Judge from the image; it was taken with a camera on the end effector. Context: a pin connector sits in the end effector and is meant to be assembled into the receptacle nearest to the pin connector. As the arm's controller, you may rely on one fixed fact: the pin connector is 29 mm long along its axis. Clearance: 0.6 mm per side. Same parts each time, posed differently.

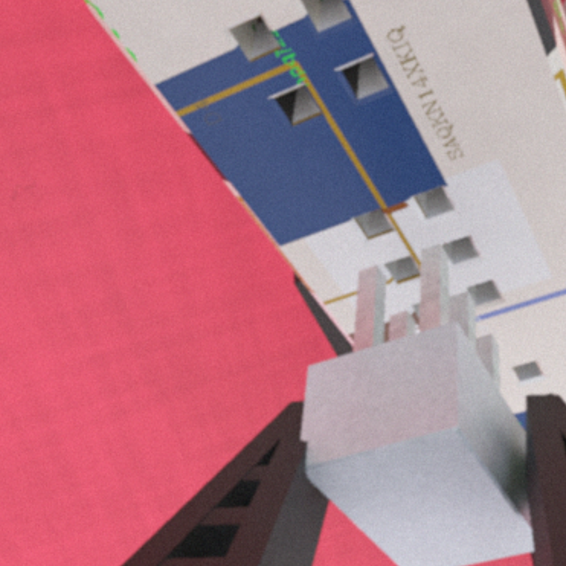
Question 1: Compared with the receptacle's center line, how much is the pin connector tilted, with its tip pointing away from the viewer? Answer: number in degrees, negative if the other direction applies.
0

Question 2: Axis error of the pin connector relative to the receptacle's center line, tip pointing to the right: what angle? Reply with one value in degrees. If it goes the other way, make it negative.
0

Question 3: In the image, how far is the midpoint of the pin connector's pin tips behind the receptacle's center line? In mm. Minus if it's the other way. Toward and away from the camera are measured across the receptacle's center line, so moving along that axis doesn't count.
0

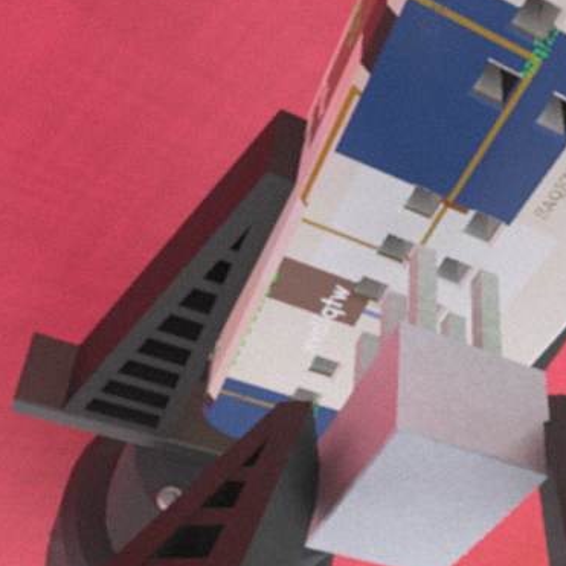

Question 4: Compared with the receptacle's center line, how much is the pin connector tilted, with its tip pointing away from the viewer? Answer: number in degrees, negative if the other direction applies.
0

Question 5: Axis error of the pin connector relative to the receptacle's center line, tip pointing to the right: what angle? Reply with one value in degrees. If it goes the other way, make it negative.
0

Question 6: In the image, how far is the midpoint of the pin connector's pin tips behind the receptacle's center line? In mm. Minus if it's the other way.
0

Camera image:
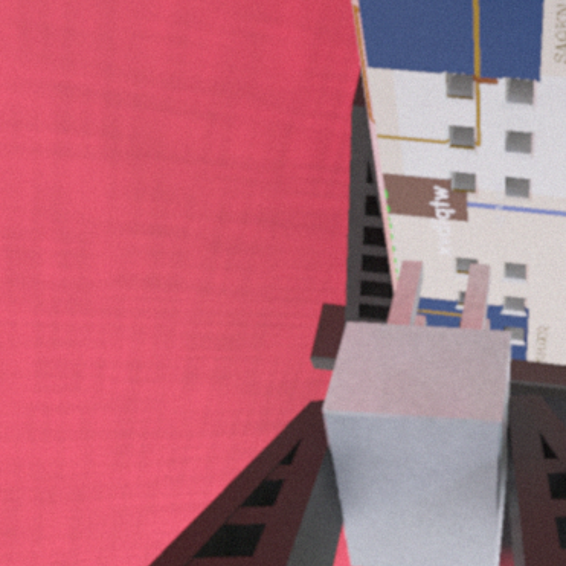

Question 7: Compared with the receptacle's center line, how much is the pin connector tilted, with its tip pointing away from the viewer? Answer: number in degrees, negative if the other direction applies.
12

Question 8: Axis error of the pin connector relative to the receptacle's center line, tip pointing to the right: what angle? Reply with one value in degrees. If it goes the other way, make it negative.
-2

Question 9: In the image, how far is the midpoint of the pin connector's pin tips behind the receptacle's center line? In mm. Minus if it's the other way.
2

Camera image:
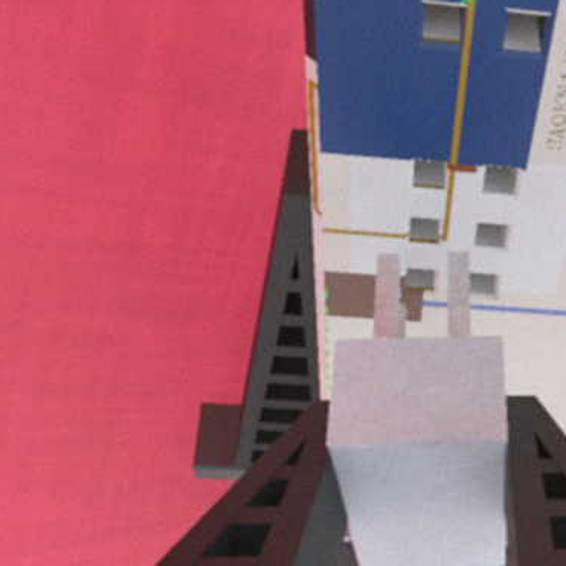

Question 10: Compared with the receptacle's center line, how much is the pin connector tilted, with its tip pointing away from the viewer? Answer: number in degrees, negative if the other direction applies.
0

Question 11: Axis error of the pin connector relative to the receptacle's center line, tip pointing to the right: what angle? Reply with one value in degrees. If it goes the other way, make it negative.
0

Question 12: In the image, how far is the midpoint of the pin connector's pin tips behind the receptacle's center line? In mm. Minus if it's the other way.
6

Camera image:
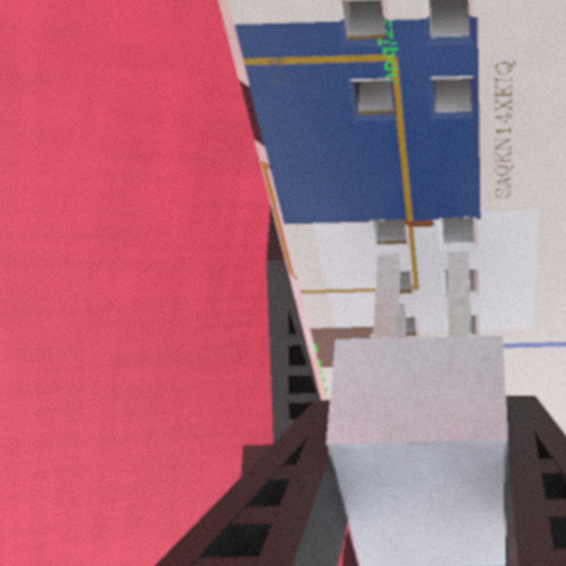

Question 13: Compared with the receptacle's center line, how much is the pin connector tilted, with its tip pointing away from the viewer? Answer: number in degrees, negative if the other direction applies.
0

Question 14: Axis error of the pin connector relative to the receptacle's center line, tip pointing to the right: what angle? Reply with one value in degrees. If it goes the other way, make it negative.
0

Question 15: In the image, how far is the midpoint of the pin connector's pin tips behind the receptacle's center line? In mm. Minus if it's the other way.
0
